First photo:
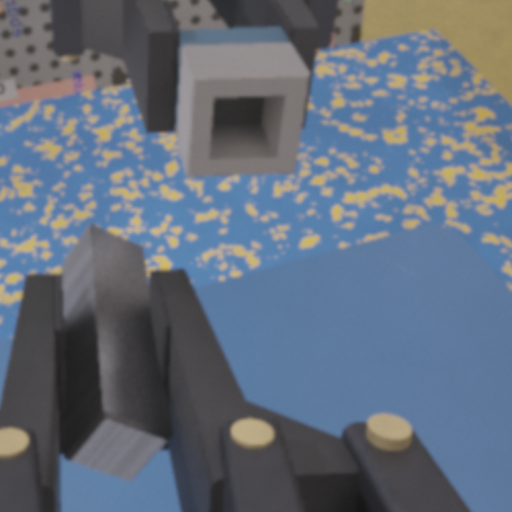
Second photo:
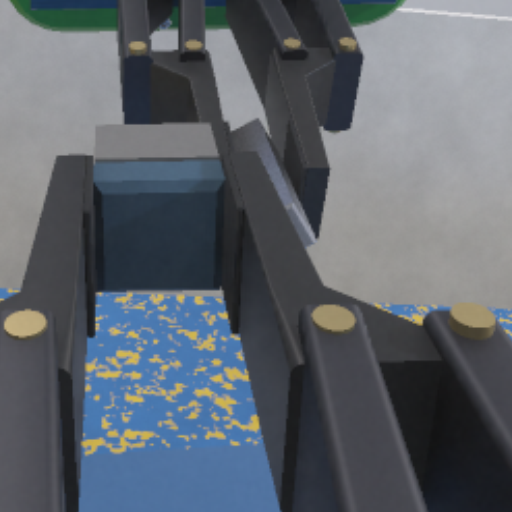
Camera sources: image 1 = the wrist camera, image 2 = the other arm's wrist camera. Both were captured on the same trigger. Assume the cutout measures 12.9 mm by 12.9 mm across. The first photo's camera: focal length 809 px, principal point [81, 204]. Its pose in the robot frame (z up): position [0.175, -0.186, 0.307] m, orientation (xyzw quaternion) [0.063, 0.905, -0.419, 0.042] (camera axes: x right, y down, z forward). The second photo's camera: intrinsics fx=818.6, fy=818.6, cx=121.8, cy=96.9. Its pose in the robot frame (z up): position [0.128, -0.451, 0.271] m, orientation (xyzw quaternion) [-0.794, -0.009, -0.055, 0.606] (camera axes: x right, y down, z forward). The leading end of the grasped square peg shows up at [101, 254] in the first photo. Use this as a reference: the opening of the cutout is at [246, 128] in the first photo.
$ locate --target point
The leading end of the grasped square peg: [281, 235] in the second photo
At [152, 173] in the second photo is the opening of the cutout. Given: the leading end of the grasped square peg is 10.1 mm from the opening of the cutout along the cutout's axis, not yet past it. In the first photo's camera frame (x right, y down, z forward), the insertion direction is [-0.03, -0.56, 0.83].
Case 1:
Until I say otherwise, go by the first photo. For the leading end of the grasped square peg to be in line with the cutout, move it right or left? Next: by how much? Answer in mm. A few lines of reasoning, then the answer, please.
Leading end at [101, 254], cutout at [246, 128]
Gap along the axis ≈ 10.1 mm
Pushed straight in, it lands at [98, 223]
Its miss has a component of 165.6 px left
Scale that way ≈ 5.28 px/mm
Offset = 165.6 / 5.28 = 31.4 mm
Answer: 31.4 mm right
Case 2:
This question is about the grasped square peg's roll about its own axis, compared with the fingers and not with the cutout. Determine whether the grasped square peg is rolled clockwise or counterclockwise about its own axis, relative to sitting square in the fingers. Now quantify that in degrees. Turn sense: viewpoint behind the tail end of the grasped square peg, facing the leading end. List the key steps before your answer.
Across its leading end, its midline runs from [77, 244] to [123, 263]
Square in the fingers, that would run from [74, 255] to [127, 253]
So it's rolled about 30° clockwise
Answer: 30° clockwise
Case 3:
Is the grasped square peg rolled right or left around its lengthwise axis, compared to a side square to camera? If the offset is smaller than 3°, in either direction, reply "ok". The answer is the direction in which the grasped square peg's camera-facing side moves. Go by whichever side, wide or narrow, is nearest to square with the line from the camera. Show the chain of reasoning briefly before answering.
Across its leading end, its midline runs from [77, 244] to [123, 263]
Square to the camera, that would run from [74, 256] to [127, 251]
So it's rolled about 34° right
Answer: Right
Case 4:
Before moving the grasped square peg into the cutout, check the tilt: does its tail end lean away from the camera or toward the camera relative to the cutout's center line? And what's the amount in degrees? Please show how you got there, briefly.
Leading end at [101, 254]
30 mm back along its center line: [111, 370]
If it were straight, that would be at [111, 370]
The difference has a component of 0.0 px away from the camera
At about 4.65 px/mm, that's 0.0 / 4.65 = 0.0 mm
Its tail end leans asin(0.0 / 30) = 0° that way
Answer: 0°
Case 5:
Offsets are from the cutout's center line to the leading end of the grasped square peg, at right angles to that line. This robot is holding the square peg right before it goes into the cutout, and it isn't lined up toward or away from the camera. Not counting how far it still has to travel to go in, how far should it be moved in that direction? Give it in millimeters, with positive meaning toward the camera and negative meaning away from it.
+13.3 mm
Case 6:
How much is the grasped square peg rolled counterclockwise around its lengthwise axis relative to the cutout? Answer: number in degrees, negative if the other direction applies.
-30
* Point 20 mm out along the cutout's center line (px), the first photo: [271, 186]
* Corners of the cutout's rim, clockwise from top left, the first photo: [213, 97], [285, 95], [277, 157], [208, 159]
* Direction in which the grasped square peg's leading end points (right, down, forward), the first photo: [-0.03, -0.56, 0.83]
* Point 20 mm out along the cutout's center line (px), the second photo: [148, 130]
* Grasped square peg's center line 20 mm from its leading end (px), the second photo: [265, 190]
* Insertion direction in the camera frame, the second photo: [0.01, 0.37, -0.93]
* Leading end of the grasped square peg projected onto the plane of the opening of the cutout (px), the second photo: [291, 262]
